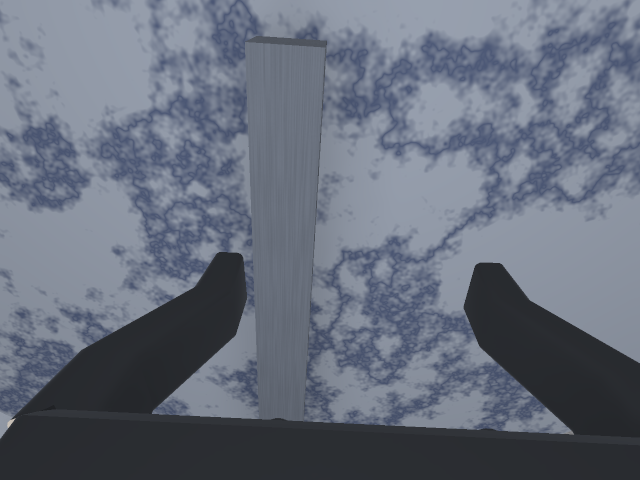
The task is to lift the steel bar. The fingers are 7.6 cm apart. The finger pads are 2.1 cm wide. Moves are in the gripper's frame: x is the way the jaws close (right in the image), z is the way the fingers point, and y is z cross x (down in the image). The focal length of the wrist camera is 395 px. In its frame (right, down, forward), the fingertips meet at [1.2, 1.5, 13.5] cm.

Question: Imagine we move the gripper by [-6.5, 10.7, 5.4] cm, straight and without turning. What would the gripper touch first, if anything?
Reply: The steel bar
